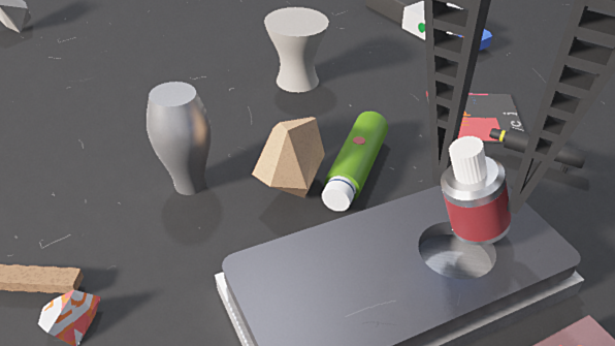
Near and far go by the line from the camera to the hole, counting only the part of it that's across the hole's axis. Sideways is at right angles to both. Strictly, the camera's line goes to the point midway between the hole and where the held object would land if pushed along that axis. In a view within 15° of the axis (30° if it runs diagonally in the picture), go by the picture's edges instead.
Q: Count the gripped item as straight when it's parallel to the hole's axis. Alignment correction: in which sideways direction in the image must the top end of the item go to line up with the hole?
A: Right
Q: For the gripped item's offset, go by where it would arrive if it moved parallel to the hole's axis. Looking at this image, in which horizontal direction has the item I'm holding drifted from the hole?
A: To the right.
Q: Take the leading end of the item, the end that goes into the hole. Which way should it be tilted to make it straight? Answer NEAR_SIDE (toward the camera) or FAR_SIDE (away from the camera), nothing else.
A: NEAR_SIDE
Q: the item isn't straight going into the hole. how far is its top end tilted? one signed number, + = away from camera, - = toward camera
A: -8°
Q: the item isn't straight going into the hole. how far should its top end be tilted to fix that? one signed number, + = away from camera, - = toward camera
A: +8°
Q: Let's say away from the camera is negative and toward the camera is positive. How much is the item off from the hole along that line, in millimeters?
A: -10.9 mm
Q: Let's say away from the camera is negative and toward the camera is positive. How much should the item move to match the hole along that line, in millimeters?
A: +10.9 mm
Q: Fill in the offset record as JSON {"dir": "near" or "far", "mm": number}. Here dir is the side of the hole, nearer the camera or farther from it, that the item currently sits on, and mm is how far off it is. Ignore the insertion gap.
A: {"dir": "far", "mm": 10.9}
